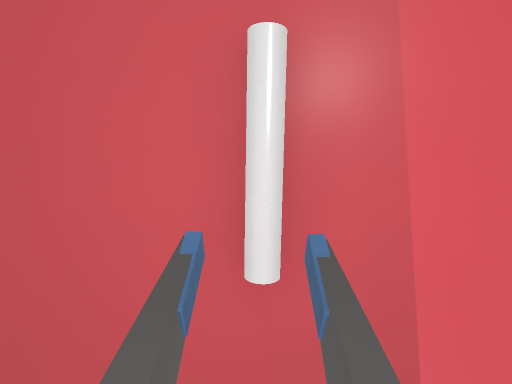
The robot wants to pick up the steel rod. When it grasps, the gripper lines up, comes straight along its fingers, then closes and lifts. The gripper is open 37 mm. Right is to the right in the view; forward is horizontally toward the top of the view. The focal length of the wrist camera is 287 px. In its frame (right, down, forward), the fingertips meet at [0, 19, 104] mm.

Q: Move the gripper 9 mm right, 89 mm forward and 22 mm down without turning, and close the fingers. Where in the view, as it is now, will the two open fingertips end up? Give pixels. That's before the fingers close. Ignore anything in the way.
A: [231, 11] and [323, 13]

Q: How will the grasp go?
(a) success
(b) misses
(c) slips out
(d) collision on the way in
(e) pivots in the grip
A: b

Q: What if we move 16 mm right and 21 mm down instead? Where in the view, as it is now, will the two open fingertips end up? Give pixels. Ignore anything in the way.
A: [249, 230] and [334, 232]

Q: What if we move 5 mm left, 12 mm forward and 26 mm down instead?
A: [203, 200] and [285, 201]

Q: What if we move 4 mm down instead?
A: [206, 240] and [303, 242]

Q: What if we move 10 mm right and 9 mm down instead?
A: [233, 237] and [326, 239]
